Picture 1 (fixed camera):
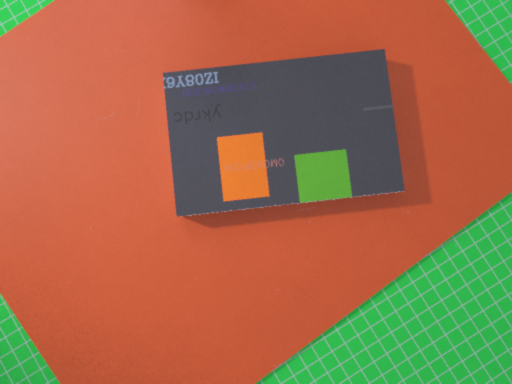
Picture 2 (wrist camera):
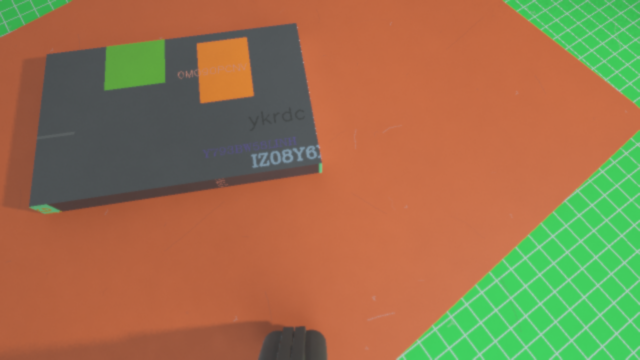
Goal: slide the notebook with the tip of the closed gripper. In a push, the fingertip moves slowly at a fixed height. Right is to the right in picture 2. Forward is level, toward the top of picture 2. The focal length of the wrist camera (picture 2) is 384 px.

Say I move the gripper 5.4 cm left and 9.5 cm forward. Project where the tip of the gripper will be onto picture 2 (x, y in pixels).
(193, 144)

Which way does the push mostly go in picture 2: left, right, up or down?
up

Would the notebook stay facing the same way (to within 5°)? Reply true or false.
true

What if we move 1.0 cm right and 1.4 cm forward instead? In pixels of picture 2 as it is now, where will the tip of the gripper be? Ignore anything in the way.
(318, 310)

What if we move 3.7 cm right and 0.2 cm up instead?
(381, 344)
